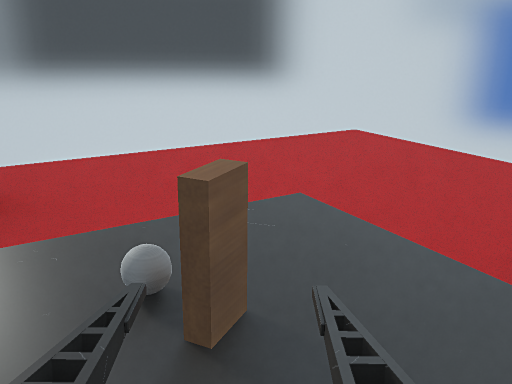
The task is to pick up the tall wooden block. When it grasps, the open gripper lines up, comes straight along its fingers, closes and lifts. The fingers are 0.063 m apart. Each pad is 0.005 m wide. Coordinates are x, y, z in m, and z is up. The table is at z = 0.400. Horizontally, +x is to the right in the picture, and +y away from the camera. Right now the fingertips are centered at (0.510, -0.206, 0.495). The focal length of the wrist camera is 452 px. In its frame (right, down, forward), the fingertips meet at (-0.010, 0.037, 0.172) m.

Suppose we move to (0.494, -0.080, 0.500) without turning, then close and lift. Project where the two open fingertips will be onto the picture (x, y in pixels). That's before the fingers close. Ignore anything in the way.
(166, 181) and (264, 183)

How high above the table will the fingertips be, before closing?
0.100 m

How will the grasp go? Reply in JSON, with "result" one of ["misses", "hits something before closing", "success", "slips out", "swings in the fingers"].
{"result": "success"}

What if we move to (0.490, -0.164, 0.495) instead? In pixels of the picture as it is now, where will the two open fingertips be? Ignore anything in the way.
(124, 243) and (259, 245)

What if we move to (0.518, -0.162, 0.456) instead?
(187, 314) and (313, 316)

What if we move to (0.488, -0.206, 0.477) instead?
(95, 328) and (255, 331)

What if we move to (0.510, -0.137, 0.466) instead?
(178, 271) and (294, 273)

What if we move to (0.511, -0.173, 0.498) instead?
(166, 245) and (307, 247)

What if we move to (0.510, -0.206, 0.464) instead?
(151, 357) and (308, 359)

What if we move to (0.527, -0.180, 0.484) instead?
(201, 281) and (343, 283)
